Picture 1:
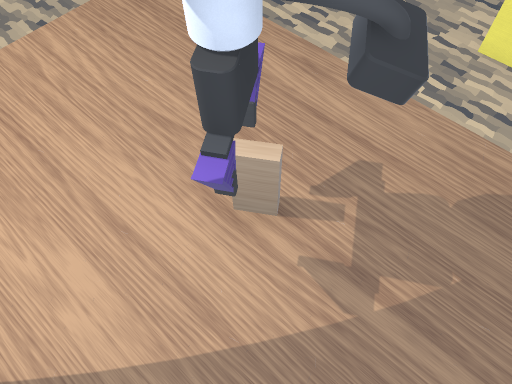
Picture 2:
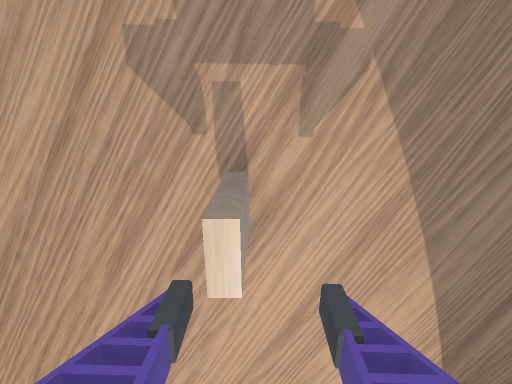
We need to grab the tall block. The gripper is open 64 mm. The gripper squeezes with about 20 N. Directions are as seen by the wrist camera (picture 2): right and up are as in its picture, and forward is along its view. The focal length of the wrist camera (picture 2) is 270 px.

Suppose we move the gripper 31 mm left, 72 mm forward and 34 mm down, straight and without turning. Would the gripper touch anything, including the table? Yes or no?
No

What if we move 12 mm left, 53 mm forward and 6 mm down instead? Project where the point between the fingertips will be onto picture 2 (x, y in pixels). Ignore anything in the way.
(239, 275)

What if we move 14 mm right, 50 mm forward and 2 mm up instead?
(276, 264)

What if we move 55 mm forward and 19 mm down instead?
(255, 293)
